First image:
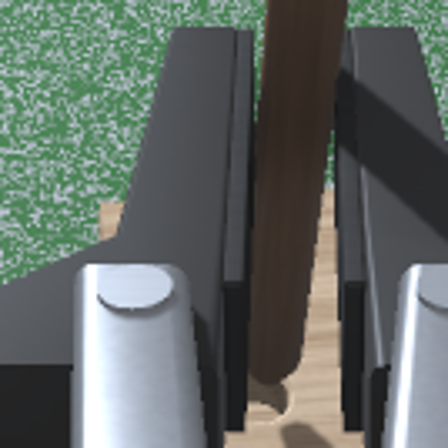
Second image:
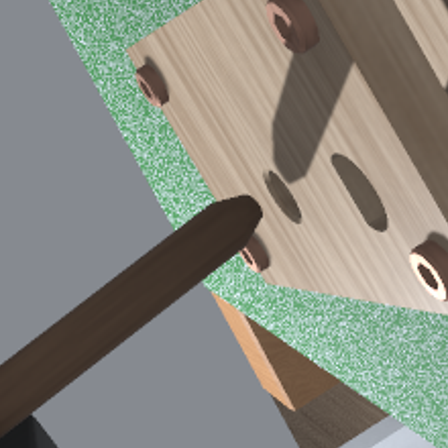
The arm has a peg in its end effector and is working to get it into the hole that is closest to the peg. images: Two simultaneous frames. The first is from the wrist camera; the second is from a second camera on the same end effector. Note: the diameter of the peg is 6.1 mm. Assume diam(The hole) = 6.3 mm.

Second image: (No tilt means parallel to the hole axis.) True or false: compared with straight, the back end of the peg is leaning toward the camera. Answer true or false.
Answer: true
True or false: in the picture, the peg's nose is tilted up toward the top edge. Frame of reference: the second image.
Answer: True
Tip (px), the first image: (268, 370)
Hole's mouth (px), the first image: (257, 394)
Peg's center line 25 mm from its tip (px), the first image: (283, 228)
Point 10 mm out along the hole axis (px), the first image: (264, 325)
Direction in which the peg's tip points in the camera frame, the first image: [-0.06, 0.64, 0.76]
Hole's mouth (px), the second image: (282, 196)
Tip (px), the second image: (252, 206)
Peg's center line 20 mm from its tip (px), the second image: (112, 314)
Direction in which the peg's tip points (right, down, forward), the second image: [0.78, -0.60, 0.16]
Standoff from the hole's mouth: 3.3 mm
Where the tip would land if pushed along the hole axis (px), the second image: (278, 189)
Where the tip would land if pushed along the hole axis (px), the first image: (265, 393)
